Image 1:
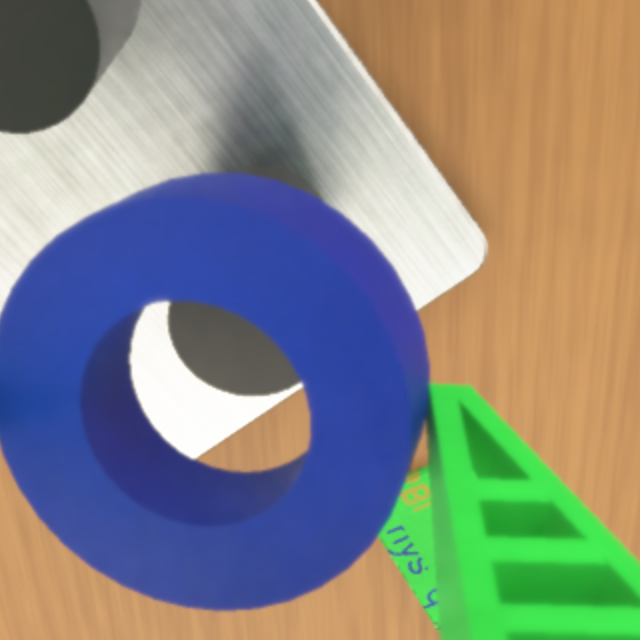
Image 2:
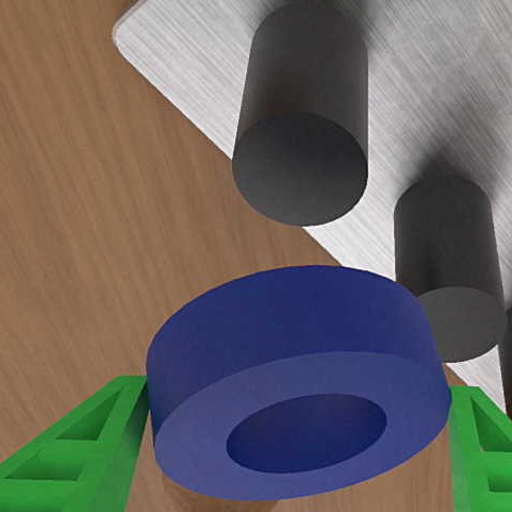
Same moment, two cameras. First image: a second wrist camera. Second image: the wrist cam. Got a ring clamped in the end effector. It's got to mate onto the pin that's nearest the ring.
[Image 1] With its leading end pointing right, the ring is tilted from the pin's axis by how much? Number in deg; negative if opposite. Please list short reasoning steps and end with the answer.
Leading end at [233, 372]
10 mm back along its center line: [205, 403]
If it were straight, that would be at [226, 417]
The difference has a component of 22.7 px left
At about 9.92 px/mm, that's 22.7 / 9.92 = 2.3 mm
Its tail end leans asin(2.3 / 10) = 13° that way, so its leading end points right
So: 13
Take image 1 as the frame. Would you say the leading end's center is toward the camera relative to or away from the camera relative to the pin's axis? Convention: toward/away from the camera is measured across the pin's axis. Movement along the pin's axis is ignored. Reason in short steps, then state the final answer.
Image 1: leading end at [233, 372], pin at [250, 324]
Image 2: leading end at [291, 356], pin at [300, 173]
Let g be the gap along the axis, d the offset away from image 1's camera, and s the offset to the right in image 1
s ≈ -1.2 mm
In image 1 it looks 5.4 mm out along the axis: 0.43 g + 0.9 d + 0.01 s = 5.4
In image 2 it looks 27.0 mm out along the axis: 0.59 g - 0.8 d - 0.02 s = 27.0
Solving: g = 32.7 mm, d = -9.6 mm
So: toward
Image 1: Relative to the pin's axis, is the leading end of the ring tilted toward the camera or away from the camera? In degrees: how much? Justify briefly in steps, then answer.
Leading end at [233, 372]
10 mm back along its center line: [205, 403]
If it were straight, that would be at [226, 417]
The difference has a component of 9.4 px toward the camera
At about 8.56 px/mm, that's 9.4 / 8.56 = 1.1 mm
Its tail end leans asin(1.1 / 10) = 6° that way, so its leading end points away from the camera
So: away, 6°
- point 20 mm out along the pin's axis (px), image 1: [240, 394]
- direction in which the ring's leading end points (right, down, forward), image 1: [0.20, -0.36, 0.91]
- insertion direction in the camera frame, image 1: [0.00, -0.50, 0.86]
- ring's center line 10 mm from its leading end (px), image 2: [303, 412]
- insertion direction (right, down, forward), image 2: [-0.01, -0.80, 0.60]
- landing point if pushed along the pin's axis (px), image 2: [302, 218]
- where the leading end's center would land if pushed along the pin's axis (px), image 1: [250, 259]
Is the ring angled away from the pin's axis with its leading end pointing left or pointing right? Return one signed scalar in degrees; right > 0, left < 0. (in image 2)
-13
